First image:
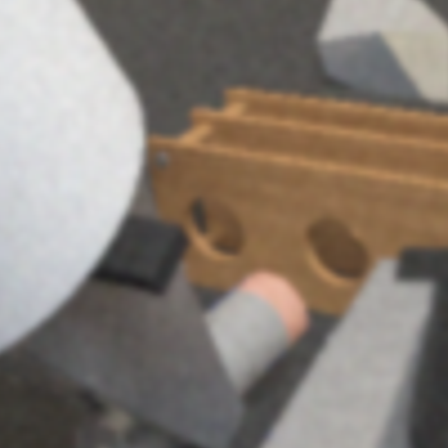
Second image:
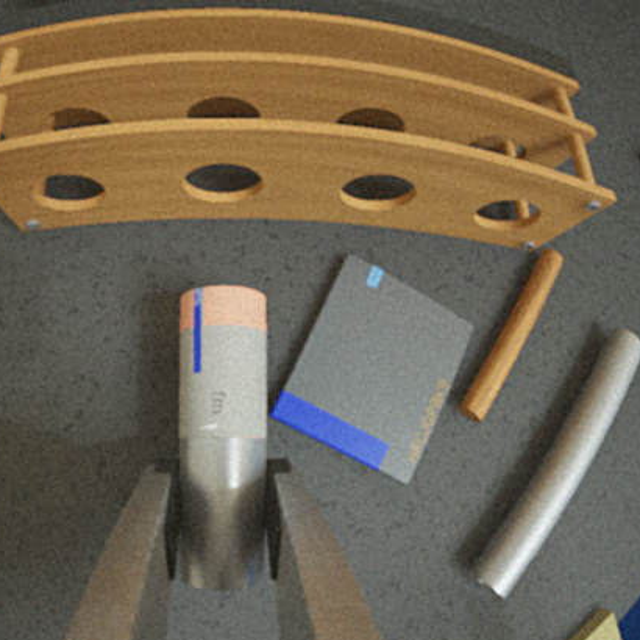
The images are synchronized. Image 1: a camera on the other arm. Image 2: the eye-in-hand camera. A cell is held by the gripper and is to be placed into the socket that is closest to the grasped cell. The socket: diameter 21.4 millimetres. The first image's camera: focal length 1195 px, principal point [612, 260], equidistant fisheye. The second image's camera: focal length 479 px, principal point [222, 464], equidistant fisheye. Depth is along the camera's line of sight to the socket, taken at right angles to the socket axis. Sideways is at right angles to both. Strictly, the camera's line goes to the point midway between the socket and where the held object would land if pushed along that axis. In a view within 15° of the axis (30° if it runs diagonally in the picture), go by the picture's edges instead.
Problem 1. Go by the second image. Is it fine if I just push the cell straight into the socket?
Yes. It's lined up and straight, so push it straight in.
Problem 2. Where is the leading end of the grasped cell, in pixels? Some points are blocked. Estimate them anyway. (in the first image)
[273, 308]
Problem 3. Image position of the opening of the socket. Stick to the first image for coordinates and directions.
[335, 251]
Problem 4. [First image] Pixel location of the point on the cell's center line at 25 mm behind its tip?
[220, 357]
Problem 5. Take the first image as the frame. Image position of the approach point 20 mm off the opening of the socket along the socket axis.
[299, 285]
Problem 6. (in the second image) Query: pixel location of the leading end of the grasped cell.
[223, 297]
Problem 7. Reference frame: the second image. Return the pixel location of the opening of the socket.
[223, 184]
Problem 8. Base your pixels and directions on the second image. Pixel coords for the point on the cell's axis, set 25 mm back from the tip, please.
[223, 397]
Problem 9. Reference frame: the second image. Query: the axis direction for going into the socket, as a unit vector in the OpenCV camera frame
[0.00, -1.00, -0.05]
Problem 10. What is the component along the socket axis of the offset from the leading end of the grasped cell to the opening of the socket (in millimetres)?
33
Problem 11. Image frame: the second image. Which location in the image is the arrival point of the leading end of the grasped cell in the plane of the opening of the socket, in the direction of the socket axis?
[223, 183]
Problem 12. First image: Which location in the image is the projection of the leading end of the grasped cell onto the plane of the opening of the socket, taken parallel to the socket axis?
[336, 251]
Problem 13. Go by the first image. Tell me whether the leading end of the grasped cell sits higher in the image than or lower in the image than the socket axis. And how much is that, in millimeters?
0 mm
